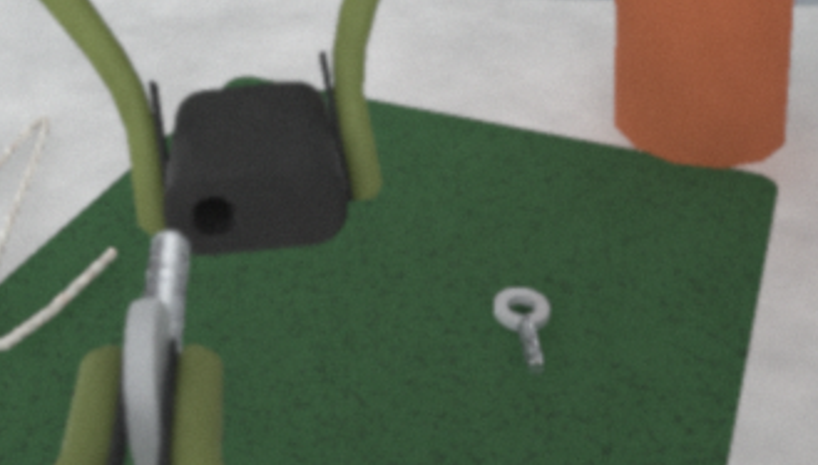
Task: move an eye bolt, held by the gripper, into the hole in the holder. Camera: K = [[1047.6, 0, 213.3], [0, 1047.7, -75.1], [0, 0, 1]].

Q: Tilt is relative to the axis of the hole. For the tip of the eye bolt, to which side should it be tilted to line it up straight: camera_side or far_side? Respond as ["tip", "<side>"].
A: ["tip", "far_side"]

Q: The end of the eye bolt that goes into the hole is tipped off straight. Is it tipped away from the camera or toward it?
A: toward

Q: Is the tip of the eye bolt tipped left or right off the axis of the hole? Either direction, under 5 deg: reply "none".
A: none

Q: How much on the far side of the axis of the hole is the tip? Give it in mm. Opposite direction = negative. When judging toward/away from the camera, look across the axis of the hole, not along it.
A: 0

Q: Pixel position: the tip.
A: [170, 247]

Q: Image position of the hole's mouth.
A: [213, 217]

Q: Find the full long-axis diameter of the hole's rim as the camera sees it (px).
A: 44

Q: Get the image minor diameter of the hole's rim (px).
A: 40

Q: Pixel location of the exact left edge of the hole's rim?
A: [191, 215]

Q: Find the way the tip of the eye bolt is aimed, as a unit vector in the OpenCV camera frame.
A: [0.03, -0.26, 0.96]

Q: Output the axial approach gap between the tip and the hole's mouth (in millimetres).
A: 11

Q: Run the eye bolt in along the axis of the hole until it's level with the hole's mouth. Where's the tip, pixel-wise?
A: [174, 212]

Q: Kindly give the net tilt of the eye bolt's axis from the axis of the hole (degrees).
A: 3
